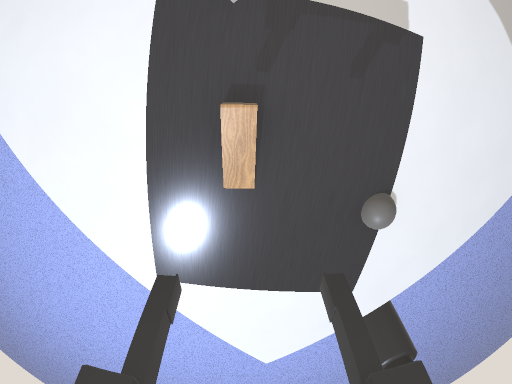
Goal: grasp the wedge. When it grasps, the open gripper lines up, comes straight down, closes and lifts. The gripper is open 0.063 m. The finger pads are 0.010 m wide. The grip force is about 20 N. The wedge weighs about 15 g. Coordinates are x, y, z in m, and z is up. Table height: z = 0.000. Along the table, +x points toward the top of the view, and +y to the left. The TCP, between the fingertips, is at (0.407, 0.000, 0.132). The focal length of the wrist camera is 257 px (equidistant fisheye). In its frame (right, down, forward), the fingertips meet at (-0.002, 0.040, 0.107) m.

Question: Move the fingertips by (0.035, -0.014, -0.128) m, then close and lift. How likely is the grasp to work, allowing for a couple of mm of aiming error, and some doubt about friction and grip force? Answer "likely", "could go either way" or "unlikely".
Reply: unlikely

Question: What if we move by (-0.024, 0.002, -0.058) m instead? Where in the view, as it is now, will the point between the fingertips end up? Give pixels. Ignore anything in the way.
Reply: (247, 249)

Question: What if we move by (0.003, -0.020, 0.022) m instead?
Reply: (305, 315)

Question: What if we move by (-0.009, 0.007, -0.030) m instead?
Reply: (238, 257)

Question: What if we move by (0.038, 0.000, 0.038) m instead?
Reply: (250, 281)

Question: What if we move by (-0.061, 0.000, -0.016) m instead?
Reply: (251, 333)

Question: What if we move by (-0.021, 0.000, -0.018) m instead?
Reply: (250, 287)

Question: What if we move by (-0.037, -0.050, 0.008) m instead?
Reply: (346, 335)
